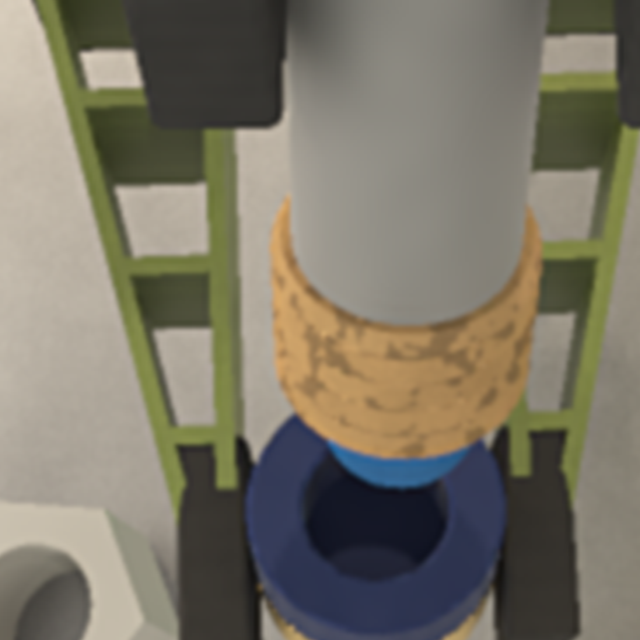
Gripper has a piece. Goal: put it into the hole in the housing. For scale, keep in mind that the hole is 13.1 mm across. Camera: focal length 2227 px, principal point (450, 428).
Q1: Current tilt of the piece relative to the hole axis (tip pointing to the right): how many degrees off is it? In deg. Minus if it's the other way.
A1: 0
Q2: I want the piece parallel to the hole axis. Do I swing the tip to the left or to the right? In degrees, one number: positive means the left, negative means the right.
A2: 0
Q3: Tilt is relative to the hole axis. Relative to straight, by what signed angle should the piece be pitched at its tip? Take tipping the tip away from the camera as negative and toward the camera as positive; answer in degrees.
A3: -18°
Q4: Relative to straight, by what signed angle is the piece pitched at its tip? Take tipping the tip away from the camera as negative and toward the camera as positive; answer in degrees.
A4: +18°
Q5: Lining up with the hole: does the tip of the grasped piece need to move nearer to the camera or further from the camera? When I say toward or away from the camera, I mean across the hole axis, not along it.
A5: nearer
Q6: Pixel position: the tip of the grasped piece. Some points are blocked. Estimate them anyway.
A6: (399, 428)
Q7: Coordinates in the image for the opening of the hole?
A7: (376, 506)
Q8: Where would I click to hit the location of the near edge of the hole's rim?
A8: (374, 578)
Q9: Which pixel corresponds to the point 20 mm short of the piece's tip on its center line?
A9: (405, 279)
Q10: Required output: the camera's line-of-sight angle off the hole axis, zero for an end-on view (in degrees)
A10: 15
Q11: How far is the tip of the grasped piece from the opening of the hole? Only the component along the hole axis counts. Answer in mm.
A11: Unclear when looking along the axis: roughly 1 to 21 mm. A side view would settle it.
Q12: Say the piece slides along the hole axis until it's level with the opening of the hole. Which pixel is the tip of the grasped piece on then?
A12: (398, 467)
